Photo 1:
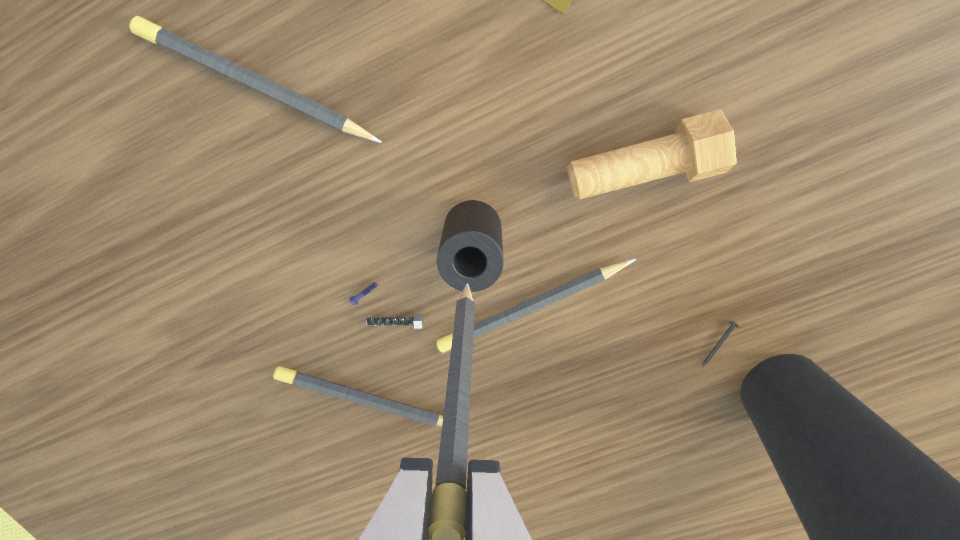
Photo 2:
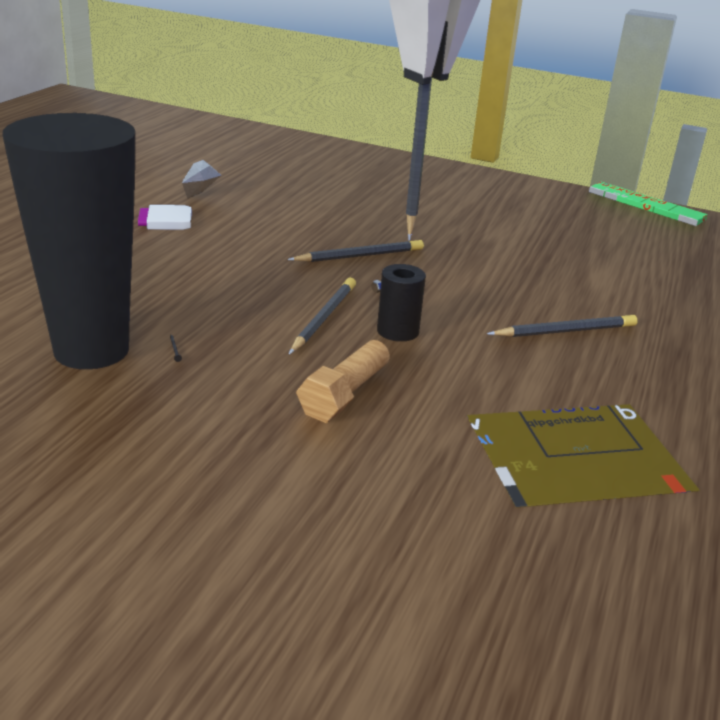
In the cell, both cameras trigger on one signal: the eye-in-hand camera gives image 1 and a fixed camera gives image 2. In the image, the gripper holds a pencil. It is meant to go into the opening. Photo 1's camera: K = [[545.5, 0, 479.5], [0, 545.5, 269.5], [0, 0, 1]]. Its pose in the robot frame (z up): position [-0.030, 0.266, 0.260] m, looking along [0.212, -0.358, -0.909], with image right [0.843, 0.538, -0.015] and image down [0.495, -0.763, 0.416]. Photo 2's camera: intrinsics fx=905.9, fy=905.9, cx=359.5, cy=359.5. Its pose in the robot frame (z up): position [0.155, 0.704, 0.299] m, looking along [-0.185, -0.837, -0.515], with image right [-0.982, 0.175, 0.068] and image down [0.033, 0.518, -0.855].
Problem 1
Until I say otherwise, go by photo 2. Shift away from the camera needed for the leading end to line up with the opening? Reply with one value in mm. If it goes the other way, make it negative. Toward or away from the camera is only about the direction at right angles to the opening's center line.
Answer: 0.5
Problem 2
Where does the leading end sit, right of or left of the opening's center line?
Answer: Right
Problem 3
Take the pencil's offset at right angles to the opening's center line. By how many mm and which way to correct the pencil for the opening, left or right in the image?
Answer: 1.1 mm left
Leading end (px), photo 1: [467, 284]
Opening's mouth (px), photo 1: [470, 262]
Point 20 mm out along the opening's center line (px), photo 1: [468, 282]
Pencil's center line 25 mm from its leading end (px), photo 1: [464, 315]
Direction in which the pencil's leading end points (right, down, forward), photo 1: [0.02, -0.42, 0.91]
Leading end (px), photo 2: [409, 240]
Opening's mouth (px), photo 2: [404, 273]
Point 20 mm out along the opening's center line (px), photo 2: [406, 245]
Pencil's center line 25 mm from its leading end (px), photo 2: [412, 203]
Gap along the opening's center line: 23.8 mm
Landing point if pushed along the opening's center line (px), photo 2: [405, 273]
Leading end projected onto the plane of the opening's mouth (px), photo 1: [469, 260]
